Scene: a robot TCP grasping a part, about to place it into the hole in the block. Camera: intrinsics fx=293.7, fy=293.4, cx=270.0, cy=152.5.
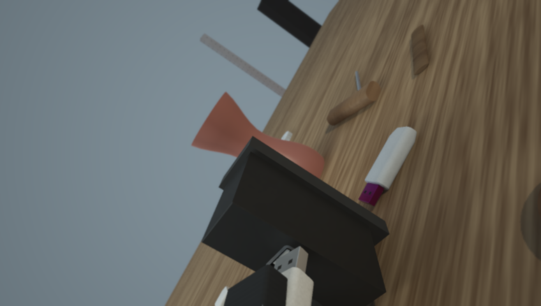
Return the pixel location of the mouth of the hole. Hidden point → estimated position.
(283, 259)

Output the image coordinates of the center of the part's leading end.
(292, 256)

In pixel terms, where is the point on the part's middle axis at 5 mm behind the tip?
(289, 267)

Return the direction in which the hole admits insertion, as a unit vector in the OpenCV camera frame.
[0.11, -0.47, 0.88]

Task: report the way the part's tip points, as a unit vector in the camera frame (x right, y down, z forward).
[0.23, -0.43, 0.87]

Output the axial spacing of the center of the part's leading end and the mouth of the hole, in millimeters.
2 mm

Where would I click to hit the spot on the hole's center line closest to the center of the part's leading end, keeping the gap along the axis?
(282, 265)

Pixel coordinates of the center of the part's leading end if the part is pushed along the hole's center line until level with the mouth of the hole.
(292, 251)

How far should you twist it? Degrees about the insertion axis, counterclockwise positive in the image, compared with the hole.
+11.0

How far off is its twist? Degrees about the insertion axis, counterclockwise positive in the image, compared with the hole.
-11.0

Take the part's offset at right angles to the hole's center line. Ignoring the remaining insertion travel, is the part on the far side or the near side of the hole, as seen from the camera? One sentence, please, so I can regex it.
It is on the near side.

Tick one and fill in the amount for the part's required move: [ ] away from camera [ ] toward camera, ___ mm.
Away from camera, 5 mm

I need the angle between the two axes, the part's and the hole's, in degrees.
7.0 degrees
